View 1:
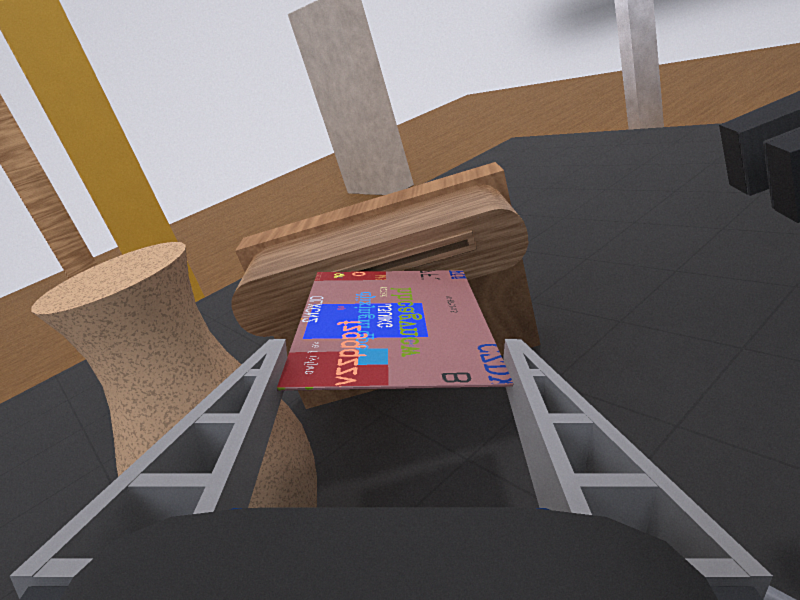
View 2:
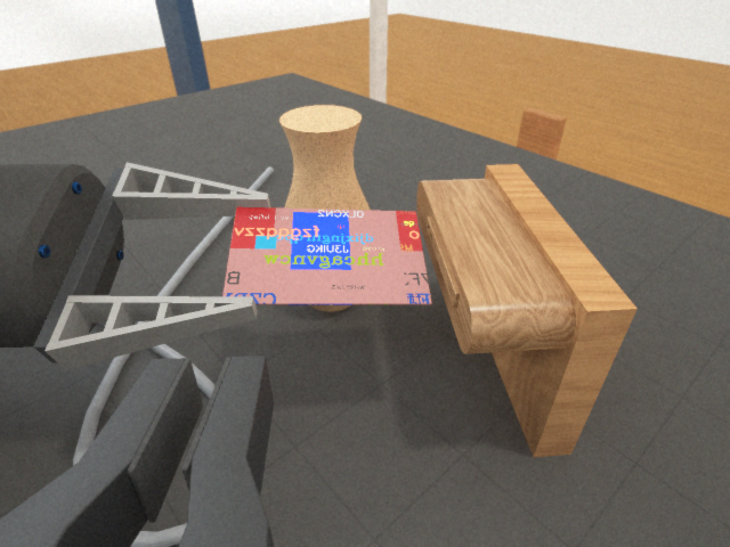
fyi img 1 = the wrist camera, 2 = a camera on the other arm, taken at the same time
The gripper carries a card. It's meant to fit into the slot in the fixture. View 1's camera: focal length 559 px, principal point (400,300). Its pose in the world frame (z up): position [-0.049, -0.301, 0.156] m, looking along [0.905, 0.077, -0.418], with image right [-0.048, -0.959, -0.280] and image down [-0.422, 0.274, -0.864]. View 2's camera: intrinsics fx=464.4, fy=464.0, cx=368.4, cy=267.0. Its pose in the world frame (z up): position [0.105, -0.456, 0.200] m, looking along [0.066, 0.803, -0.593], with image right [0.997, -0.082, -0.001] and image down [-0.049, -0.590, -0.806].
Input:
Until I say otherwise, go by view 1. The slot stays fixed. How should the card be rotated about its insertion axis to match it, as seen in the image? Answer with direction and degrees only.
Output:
counterclockwise 16 degrees
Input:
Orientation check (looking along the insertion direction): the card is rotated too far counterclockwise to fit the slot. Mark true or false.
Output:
False
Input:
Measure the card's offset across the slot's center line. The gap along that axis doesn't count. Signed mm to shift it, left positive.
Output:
-3.1 mm
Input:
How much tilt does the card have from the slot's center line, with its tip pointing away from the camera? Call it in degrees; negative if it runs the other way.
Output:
4
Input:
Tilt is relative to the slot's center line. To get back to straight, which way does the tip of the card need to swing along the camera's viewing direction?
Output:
Toward the camera
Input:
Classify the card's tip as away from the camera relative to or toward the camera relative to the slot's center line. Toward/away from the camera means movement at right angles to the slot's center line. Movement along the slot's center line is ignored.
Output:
Away
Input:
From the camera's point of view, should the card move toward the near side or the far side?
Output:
Toward the near side.
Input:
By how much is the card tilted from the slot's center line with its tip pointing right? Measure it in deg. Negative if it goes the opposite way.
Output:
1
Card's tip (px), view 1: (390,272)
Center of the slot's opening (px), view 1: (397,262)
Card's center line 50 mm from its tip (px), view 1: (392,325)
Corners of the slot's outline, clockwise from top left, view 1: (327,279), (467,239), (469,245), (329,286)
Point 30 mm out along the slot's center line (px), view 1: (401,295)
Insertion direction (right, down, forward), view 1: [-0.05, -0.42, 0.91]
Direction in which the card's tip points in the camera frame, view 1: [-0.03, -0.35, 0.94]
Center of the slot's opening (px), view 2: (438,257)
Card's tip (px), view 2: (423,254)
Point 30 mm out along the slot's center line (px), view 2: (372,260)
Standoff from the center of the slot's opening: 6.5 mm
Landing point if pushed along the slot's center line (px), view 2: (437,253)
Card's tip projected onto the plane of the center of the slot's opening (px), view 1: (389,265)
